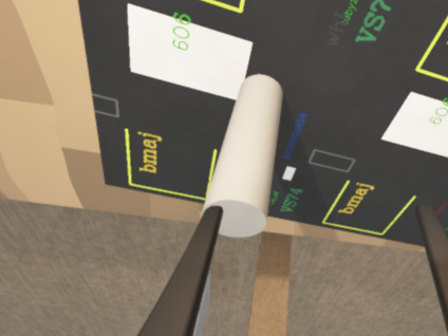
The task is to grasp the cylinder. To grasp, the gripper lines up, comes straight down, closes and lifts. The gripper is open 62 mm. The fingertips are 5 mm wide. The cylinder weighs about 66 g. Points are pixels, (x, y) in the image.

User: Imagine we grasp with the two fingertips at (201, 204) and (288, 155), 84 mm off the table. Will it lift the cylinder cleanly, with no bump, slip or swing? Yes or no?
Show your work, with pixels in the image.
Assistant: Way in: clear.
The fingers overlap it by 22 mm from their tips.
Width at the pads: 29 mm
Once gripped, the pads press on it about 5° from head-on.
Weight: about 66 g
Center of mass: (250, 144), 2 mm horizontally from the middle of where it's gripped
The pads can hold that.
Answer: Yes
